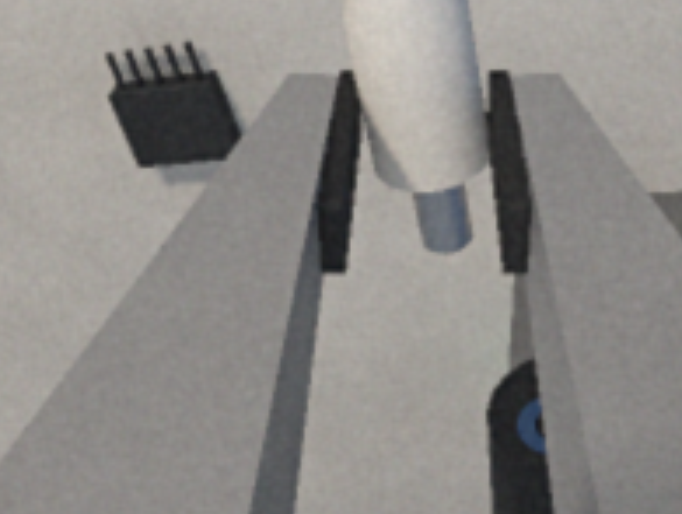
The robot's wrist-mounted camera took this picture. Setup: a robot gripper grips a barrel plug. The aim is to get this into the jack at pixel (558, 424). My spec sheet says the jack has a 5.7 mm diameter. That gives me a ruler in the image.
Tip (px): [448, 243]
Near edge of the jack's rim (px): [560, 441]
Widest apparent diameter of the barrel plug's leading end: 36 px
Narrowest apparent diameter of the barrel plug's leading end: 21 px
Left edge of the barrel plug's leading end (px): [430, 245]
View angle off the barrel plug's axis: 53 degrees
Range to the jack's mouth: 13.2 cm
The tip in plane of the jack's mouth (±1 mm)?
No
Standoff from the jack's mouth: 27.9 mm
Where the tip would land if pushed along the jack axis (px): [461, 408]
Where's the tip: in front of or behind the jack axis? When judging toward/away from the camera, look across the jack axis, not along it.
Behind
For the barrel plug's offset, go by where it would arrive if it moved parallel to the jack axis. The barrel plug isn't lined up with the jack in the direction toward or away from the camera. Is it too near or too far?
Too far
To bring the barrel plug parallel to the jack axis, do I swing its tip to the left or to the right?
Left
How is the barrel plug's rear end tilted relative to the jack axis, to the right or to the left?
Left
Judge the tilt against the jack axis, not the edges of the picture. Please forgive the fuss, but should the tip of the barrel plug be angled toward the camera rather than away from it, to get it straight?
No
